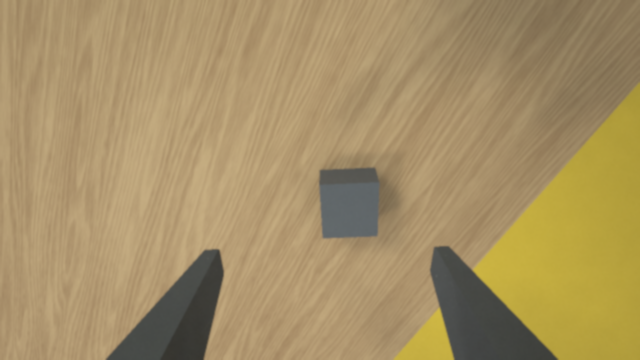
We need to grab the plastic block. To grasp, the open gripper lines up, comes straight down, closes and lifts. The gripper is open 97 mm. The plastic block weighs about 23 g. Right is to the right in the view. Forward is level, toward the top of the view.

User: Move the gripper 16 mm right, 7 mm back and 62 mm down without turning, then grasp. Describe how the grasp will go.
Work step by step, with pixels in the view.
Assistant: Open fingertips: [272, 201] and [430, 198]
Their height above the table: 10 mm
Way in: clear.
The fingers overlap it by 8 mm from their tips.
Width at the pads: 34 mm
Once gripped, the pads press on it head-on.
Weight: about 23 g
Center of mass: [348, 203], 3 mm horizontally from the middle of where it's gripped
The pads can hold that.
Answer: It's held firmly, and lifts cleanly.
